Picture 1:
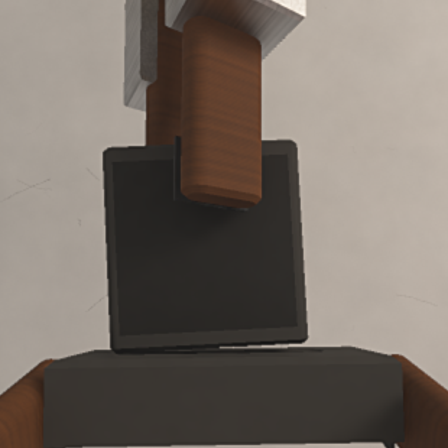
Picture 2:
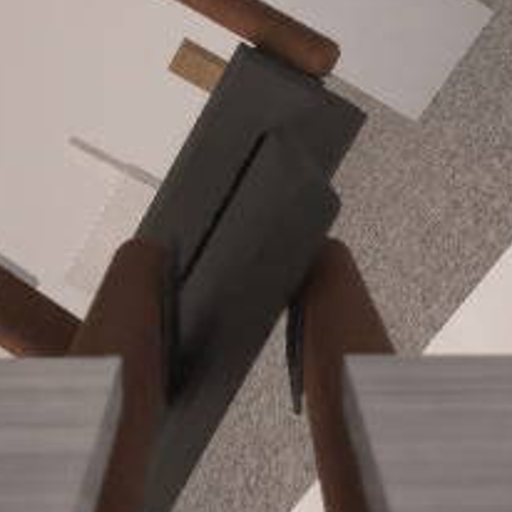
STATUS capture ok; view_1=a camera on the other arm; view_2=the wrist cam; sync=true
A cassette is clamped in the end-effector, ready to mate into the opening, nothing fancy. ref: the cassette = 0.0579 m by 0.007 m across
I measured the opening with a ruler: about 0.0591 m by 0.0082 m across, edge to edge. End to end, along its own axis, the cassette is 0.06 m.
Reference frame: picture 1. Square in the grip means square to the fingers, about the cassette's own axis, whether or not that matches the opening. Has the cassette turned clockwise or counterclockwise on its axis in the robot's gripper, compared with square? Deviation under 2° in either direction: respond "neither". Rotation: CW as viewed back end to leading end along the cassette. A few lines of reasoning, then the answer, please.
Across its leading end, its midline runs from (117, 352) to (302, 342)
Square in the fingers, that would run from (116, 357) to (284, 340)
So it's rolled about 28° clockwise
=> clockwise

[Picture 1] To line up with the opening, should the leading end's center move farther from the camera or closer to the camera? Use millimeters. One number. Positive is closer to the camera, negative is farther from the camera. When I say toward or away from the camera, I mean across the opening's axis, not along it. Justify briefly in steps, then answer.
Picture 1: leading end at (210, 347), opening at (220, 351)
Picture 2: leading end at (228, 235), opening at (221, 243)
Let g be the gap along the axis, d the offset away from picture 1's camera, and s the offset to the right in picture 1
s ≈ -3.0 mm
In picture 1 it looks 1.2 mm out along the axis: 1.0 g + 0.09 d = 1.2
In picture 2 it looks 1.5 mm across the axis (right is positive): 0.9 d - 0.43 s = 1.5
Solving: g = 1.2 mm, d = 0.2 mm
=> 0.2

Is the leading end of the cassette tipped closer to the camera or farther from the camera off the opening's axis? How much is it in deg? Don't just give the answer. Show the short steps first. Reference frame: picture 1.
If it were straight, the cassette would be seen about 86° from end-on
It's seen about 85° from end-on
Its back end leans 86 - 85 = 1° closer to the camera, so its leading end points farther from the camera
=> farther, 1°

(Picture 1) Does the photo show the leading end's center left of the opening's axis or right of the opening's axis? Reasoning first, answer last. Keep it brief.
Leading end at (210, 347), opening at (220, 351)
Gap along the axis ≈ 1.2 mm
Pushed straight in, it lands at (210, 351)
Its miss has a component of 10.1 px left
Scale that way ≈ 3.4 px/mm
Offset = 10.1 / 3.4 = 3.0 mm
=> left

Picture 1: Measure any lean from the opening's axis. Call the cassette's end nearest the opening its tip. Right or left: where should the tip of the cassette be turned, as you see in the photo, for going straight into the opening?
left

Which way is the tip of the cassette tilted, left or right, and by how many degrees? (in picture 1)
Right, 2 degrees

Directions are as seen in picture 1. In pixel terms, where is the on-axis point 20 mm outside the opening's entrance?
(219, 283)

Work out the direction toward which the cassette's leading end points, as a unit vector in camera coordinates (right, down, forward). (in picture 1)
[0.05, 1.00, -0.03]

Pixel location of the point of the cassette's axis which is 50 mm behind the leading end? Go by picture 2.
(229, 331)

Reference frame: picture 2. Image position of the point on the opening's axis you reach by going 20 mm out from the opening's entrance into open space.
(220, 278)

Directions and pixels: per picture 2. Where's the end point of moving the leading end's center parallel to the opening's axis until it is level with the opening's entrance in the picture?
(228, 233)

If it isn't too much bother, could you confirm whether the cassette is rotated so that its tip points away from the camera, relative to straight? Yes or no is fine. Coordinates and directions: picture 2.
Yes
